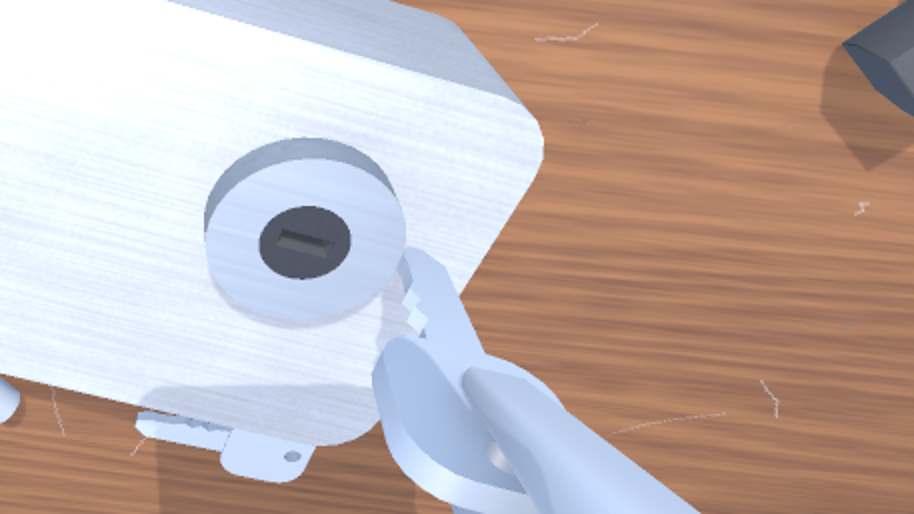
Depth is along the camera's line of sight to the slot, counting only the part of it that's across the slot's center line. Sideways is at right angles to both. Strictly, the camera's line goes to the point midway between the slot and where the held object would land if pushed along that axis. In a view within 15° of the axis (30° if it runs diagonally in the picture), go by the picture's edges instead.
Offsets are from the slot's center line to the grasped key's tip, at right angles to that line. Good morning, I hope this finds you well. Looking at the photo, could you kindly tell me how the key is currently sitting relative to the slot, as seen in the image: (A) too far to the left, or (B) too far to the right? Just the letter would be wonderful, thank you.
B
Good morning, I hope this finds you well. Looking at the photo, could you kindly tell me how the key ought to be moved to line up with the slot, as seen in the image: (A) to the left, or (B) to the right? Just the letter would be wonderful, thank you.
A
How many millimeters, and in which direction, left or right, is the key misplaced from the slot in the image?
13.9 mm, right
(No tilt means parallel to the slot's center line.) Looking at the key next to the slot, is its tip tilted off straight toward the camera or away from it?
Its tip is tilted off away from the camera.
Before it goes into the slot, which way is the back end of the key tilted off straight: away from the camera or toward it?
The back end is tilted 5° toward the camera.
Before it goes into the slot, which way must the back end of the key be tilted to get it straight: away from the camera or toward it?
The back end must be tilted 5° away from the camera.
